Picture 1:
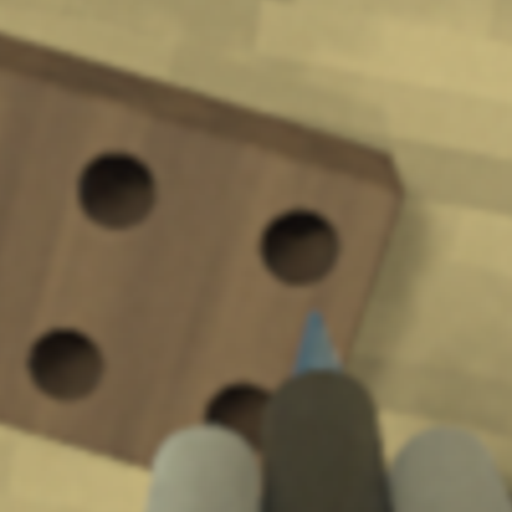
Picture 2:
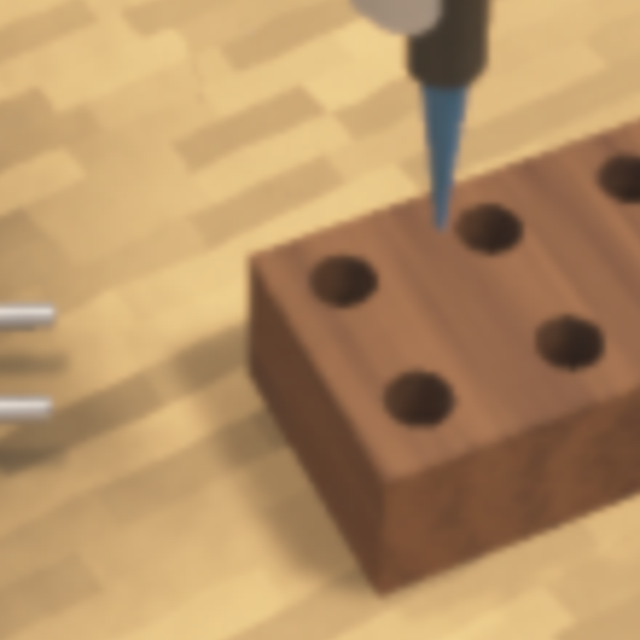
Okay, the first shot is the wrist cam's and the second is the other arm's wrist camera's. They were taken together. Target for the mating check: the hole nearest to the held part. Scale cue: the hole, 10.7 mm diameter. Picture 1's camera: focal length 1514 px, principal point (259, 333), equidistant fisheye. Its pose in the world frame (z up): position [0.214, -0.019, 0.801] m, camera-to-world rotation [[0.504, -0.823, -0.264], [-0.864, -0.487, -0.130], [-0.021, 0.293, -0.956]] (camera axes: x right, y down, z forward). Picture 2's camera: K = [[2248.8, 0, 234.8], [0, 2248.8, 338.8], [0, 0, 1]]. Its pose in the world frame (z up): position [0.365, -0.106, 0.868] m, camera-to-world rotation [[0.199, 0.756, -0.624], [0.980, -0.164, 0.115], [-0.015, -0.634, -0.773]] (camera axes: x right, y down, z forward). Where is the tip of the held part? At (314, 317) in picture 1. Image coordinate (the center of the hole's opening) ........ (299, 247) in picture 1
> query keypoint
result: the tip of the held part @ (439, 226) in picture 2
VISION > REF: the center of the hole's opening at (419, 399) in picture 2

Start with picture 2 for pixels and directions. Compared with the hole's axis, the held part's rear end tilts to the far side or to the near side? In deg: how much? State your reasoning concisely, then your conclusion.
Leading end at (439, 226)
30 mm back along its center line: (446, 54)
If it were straight, that would be at (453, 58)
The difference has a component of 3.3 px to the far side
At about 5.76 px/mm, that's 3.3 / 5.76 = 0.6 mm
Its rear end leans asin(0.6 / 30) = 1° that way, so its leading end points to the near side
Final answer: Far side, 1°
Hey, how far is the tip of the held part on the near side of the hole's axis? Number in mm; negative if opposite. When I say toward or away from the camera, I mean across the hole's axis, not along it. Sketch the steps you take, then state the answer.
Picture 2: leading end at (439, 226), hole at (419, 399)
Picture 1: leading end at (314, 317), hole at (299, 247)
Let g be the gap along the axis, d the offset away from picture 2's camera, and s the offset to the right in picture 2
s ≈ 0.9 mm
In picture 2 it looks 22.7 mm out along the axis: 0.62 g + 0.79 d = 22.7
In picture 1 it looks 1.4 mm across the axis (right is positive): -0.76 d - 0.65 s = 1.4
Solving: g = 39.9 mm, d = -2.6 mm
Final answer: 2.6
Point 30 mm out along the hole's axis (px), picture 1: (300, 311)
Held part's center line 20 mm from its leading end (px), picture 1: (318, 385)
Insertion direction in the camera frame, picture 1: [0.02, -0.29, 0.96]
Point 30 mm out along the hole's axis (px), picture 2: (429, 262)
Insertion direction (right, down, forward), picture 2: [0.02, 0.63, 0.77]
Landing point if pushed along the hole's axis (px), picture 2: (424, 414)
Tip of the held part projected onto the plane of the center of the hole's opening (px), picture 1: (310, 229)
